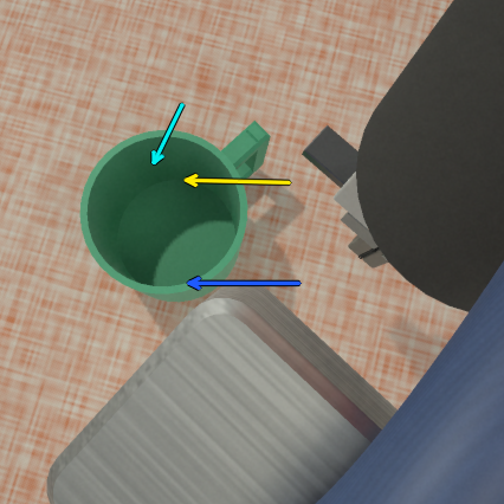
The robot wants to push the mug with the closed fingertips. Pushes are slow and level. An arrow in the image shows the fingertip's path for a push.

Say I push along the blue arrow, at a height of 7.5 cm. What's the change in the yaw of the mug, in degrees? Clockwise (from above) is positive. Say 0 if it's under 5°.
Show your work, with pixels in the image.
The push goes from (298, 283) to (189, 283).
In the image, it goes mostly left.
The center of mass is at (180, 220). Projected to the push's height, it's at (174, 206).
The push's line passes below the center of mass.
Pushing left, below the center of mass, turns it clockwise.
Answer: 19
